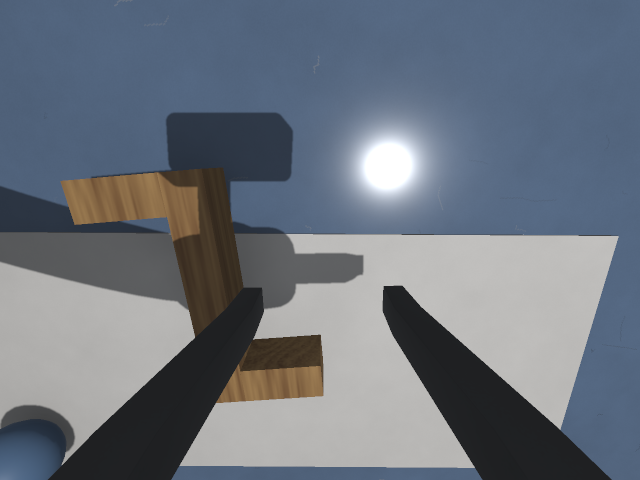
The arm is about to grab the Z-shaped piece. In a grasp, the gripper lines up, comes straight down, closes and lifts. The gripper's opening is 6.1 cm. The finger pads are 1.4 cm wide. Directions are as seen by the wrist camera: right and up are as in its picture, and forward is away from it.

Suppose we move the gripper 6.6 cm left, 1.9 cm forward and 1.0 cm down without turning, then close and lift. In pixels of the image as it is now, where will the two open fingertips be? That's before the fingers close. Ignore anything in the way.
(156, 311) and (261, 309)

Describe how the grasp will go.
The fingers miss it, and close on air.

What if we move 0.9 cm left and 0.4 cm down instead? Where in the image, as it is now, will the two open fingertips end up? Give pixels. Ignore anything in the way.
(246, 308) and (365, 306)

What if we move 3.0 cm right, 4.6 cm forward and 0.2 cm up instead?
(321, 283) and (412, 281)

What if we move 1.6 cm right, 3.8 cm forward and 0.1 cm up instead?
(299, 285) and (394, 284)

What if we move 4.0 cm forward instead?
(275, 287) and (369, 285)
